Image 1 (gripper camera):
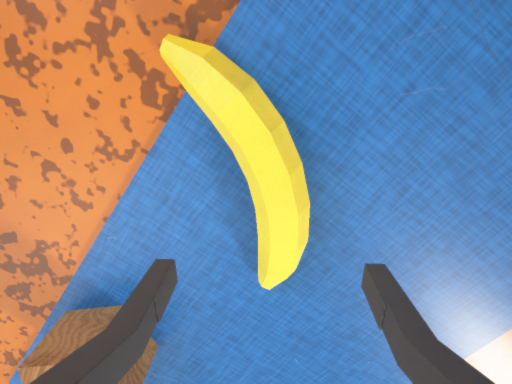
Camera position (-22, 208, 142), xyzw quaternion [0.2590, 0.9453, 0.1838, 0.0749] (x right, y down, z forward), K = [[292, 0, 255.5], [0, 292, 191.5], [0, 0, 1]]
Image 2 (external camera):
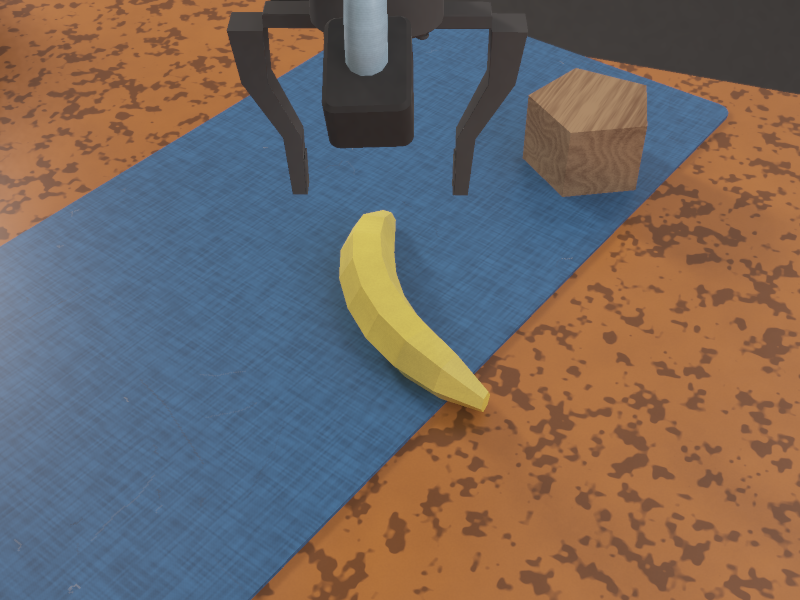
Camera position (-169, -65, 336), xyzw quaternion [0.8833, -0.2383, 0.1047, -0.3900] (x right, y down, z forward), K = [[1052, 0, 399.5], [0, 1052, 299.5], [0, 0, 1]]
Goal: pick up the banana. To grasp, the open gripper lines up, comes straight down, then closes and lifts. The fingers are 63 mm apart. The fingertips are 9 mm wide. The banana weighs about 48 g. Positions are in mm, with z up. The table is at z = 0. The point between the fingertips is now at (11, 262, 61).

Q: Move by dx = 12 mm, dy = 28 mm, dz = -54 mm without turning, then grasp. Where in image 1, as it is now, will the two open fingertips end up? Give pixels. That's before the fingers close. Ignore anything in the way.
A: (219, 253) and (334, 255)

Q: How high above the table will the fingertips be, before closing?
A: 7 mm

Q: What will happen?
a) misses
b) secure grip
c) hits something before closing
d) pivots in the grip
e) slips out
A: b
